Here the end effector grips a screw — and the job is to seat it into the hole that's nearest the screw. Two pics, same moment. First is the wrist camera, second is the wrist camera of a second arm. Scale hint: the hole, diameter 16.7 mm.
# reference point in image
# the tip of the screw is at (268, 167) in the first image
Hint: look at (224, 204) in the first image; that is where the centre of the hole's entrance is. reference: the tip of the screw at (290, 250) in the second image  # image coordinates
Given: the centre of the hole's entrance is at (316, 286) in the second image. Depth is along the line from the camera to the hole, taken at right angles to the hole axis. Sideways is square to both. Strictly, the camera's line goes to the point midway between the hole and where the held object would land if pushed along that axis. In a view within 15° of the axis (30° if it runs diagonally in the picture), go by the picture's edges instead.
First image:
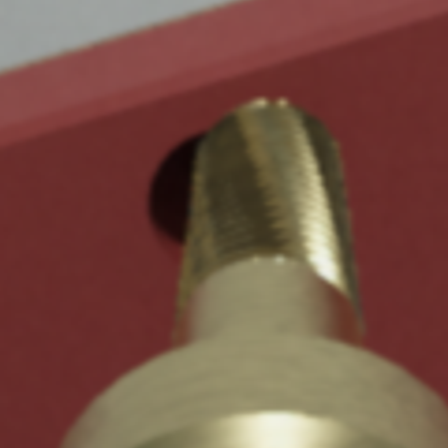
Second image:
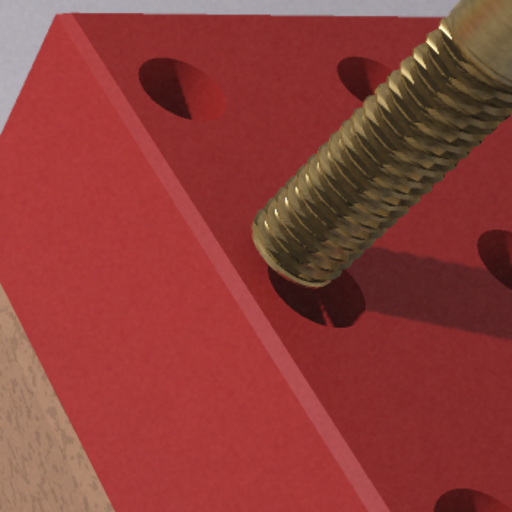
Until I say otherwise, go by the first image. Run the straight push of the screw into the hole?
Not yet. Tilt the screw's back end 3° right and 8° toward the top of the picture, pivoting on its leading end. Shift the screw 4.8 mm left and 4.4 mm toward the bottom of the picture. Then guide it straight in.
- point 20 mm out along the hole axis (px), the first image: (227, 249)
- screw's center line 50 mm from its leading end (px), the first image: (268, 375)
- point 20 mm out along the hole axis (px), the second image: (386, 197)
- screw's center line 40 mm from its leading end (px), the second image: (473, 70)
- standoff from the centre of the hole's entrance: 2.2 mm
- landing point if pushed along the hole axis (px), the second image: (283, 260)
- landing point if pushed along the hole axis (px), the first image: (267, 163)
